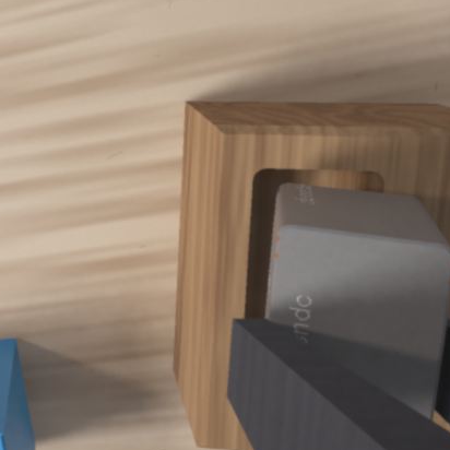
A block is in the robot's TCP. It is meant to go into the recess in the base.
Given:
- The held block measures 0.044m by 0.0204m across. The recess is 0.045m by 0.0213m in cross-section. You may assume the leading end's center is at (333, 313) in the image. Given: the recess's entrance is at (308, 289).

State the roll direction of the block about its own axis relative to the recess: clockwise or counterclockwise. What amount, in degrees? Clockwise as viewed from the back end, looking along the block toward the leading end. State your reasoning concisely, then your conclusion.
Across its leading end, its midline runs from (269, 302) to (402, 325)
Matched to the recess, that would run from (269, 303) to (402, 324)
So it's rolled about 1° clockwise
So: 1° clockwise
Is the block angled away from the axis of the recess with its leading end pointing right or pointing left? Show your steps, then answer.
Leading end at (333, 313)
10 mm back along its center line: (338, 339)
If it were straight, that would be at (357, 341)
The difference has a component of 18.8 px left
At about 7.08 px/mm, that's 18.8 / 7.08 = 2.7 mm
Its back end leans asin(2.7 / 10) = 16° that way, so its leading end points right
So: right
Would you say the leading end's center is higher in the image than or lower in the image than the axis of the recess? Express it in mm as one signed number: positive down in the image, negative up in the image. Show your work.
Leading end at (333, 313), recess at (308, 289)
Gap along the axis ≈ 8.9 mm
Pushed straight in, it lands at (314, 292)
Its miss has a component of 2.0 px down in the image
Scale that way ≈ 5.19 px/mm
Offset = 2.0 / 5.19 = 0.4 mm
So: 0.4
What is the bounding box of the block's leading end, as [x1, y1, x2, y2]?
[258, 183, 419, 444]
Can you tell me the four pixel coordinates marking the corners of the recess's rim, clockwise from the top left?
(253, 167), (385, 171), (363, 408), (239, 397)
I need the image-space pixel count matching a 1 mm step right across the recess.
6.0
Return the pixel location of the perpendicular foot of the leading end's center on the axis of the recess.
(326, 310)
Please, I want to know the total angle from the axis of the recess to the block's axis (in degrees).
15
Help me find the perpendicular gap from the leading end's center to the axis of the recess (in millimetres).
1.1
